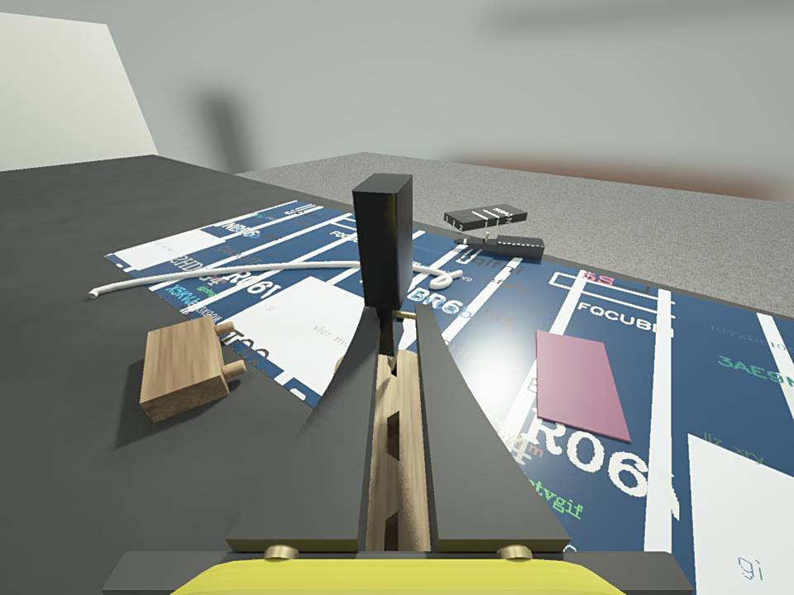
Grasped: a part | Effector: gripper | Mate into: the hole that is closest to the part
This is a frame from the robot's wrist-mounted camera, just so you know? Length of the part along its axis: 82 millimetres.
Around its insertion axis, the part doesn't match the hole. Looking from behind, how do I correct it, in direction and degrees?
Counter-clockwise by 15°
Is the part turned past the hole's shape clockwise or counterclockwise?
clockwise
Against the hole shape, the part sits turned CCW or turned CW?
CW
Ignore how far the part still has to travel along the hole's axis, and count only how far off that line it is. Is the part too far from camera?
No
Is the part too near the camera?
Yes
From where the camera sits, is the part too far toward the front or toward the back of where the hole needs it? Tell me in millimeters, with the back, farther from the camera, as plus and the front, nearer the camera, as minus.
-4 mm
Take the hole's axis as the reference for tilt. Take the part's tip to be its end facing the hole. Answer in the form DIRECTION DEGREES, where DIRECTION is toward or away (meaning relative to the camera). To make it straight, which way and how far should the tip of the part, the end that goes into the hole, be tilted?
toward 2
